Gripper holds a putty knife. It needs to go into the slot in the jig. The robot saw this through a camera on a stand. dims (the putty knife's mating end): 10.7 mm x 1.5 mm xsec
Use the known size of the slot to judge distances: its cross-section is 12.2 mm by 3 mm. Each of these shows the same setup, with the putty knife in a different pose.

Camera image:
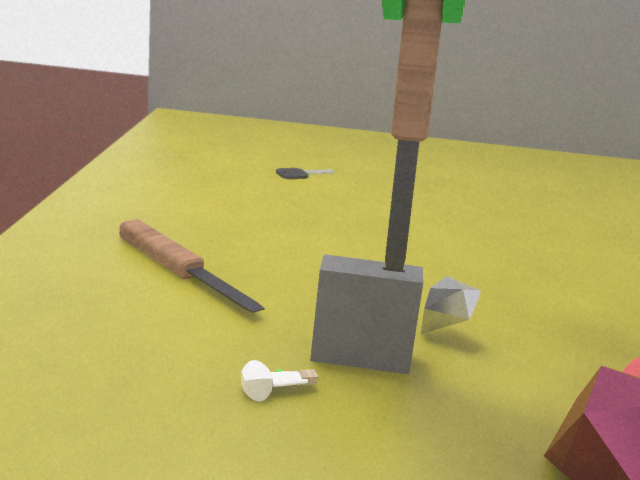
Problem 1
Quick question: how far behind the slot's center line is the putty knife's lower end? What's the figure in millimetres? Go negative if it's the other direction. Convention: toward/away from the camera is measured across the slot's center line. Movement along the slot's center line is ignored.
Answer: -10.6
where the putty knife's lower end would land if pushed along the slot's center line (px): [392, 277]

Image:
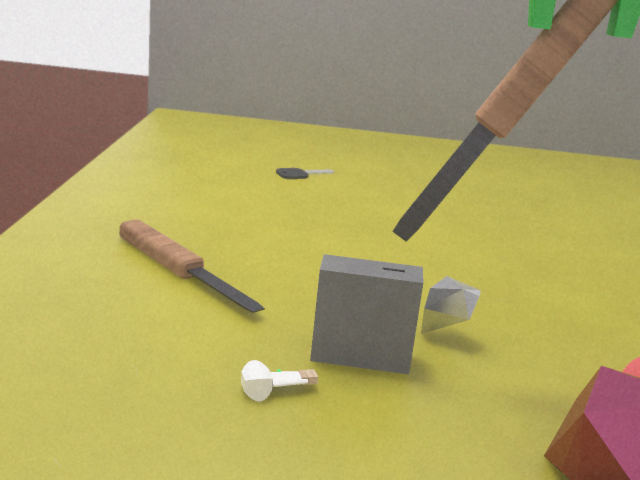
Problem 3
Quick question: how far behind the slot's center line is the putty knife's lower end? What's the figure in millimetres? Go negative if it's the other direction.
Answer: -9.9
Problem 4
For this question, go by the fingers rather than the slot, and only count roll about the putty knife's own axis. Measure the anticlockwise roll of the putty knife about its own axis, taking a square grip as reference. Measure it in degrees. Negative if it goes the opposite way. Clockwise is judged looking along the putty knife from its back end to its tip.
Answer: 1.6
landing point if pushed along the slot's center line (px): [393, 277]

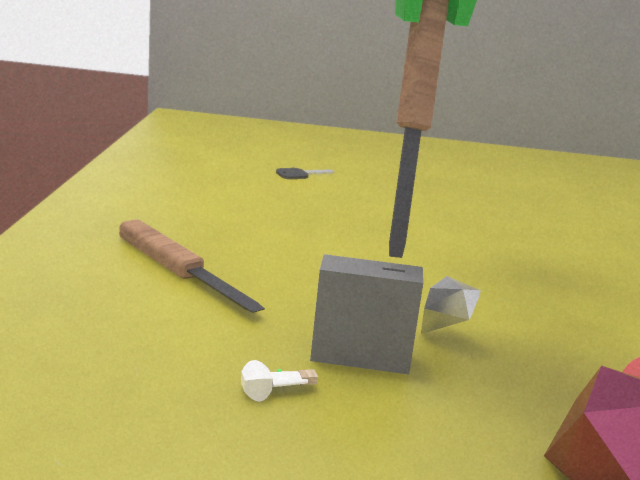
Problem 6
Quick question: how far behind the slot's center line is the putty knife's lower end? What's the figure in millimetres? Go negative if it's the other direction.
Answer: 5.6
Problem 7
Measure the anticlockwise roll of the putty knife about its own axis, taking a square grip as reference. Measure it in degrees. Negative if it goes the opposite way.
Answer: 17.9
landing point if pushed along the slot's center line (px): [394, 266]

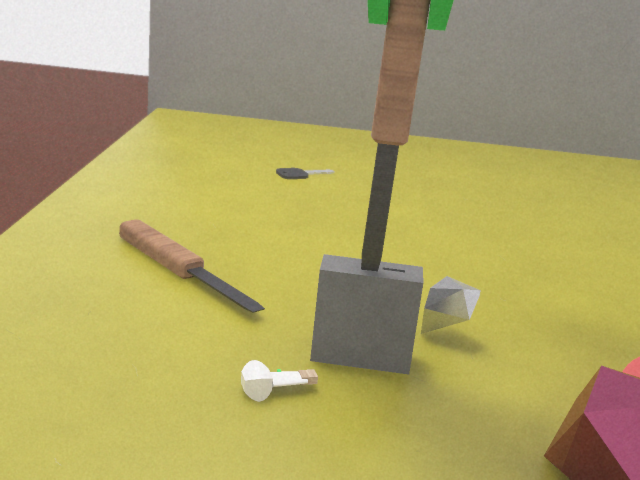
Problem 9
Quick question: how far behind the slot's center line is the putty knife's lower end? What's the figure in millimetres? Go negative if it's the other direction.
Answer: -6.3
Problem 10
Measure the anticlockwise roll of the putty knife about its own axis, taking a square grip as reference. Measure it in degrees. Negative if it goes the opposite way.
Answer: 7.9
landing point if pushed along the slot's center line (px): [369, 271]

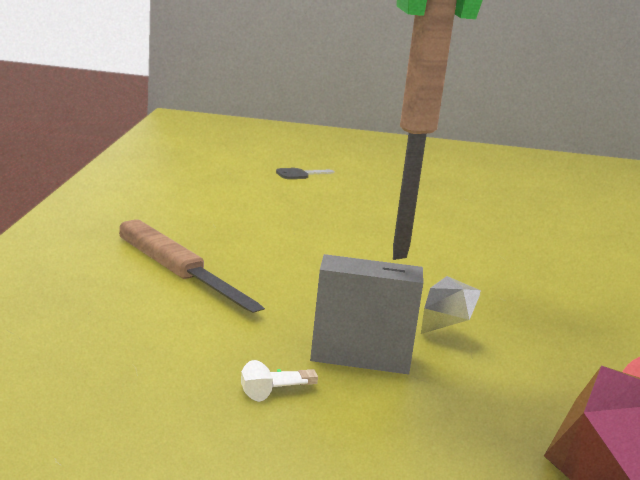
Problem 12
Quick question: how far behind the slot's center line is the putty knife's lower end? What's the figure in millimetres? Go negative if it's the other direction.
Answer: 2.2
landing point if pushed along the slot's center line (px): [398, 269]

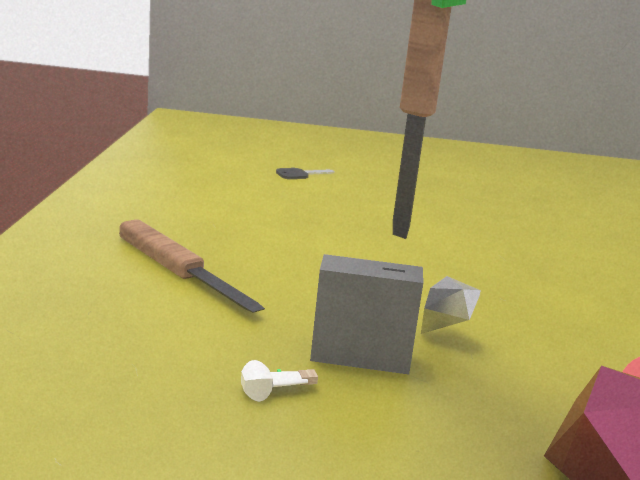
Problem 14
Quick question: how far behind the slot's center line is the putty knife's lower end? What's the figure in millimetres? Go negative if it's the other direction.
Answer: 23.8
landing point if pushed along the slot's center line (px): [396, 254]

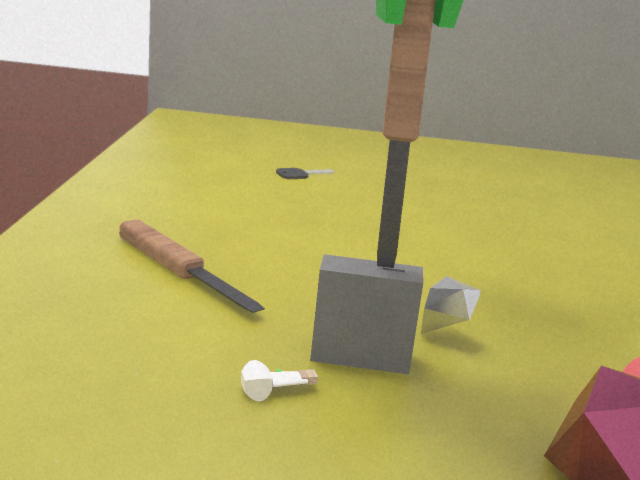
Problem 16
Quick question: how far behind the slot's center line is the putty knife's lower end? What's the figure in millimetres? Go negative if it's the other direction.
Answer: 1.4
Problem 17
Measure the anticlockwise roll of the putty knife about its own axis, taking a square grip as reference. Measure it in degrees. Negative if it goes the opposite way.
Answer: -23.8
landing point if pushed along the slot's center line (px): [385, 267]

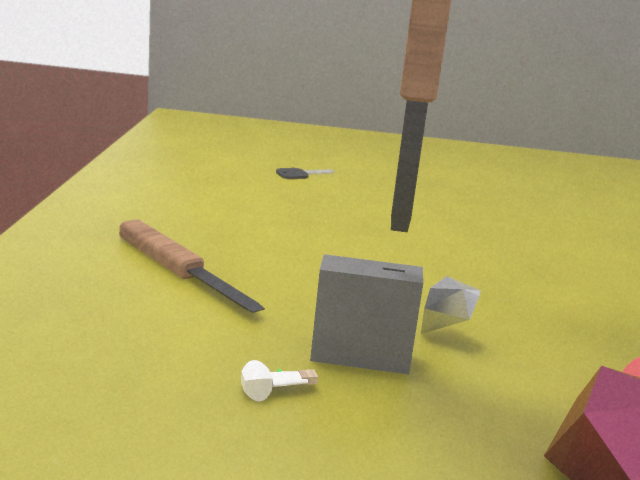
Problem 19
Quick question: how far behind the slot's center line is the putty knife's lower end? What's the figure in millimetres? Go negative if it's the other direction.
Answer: 0.0
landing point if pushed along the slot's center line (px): [393, 269]
